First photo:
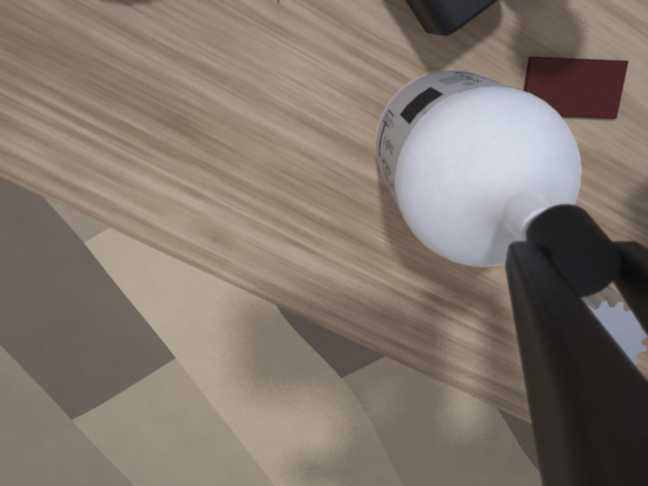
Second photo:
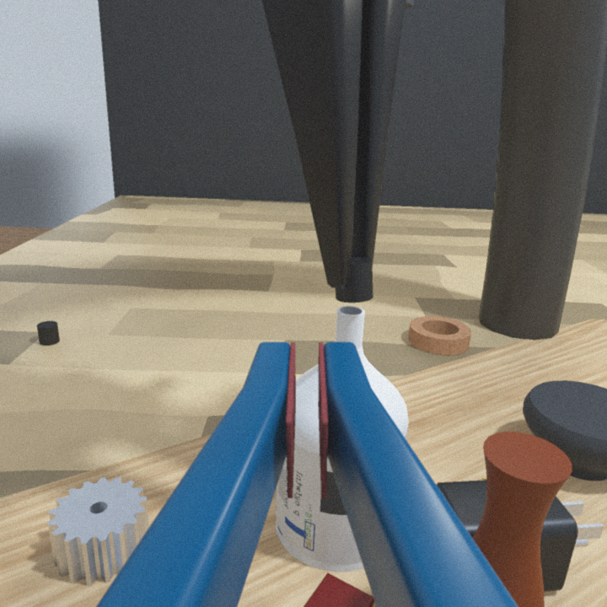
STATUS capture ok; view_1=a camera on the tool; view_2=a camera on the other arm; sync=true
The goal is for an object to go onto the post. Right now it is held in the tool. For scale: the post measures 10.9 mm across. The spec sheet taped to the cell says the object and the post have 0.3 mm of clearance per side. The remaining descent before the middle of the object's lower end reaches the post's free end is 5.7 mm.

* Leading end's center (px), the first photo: [559, 233]
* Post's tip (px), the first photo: [545, 231]
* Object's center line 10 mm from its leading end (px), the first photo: [575, 255]
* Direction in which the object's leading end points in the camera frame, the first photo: [0.00, -0.48, 0.88]
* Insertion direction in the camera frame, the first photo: [-0.04, -0.35, 0.94]
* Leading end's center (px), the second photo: [354, 298]
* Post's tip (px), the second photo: [350, 310]
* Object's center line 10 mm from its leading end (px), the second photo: [353, 272]
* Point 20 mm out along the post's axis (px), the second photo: [354, 261]
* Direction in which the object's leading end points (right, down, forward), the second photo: [0.07, 0.97, 0.25]
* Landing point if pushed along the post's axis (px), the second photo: [353, 312]
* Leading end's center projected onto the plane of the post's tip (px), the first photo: [549, 224]
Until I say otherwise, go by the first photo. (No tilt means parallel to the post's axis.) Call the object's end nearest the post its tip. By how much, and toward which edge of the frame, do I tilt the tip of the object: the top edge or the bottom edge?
8.1° toward the bottom edge
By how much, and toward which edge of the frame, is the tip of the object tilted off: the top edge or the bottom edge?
8.1° toward the top edge
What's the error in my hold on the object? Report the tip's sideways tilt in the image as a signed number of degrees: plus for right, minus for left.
2.0°
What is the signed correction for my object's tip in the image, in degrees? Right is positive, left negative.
-2.0°
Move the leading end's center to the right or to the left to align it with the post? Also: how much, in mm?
0.8 mm left
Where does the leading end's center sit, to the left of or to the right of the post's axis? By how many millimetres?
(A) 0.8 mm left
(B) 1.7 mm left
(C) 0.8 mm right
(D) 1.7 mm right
C
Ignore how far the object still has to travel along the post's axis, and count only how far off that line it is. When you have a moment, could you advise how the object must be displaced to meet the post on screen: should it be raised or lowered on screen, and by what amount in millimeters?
Lowered, 1.5 mm
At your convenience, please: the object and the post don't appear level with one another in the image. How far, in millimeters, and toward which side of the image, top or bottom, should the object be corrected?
Toward the bottom, 1.5 mm
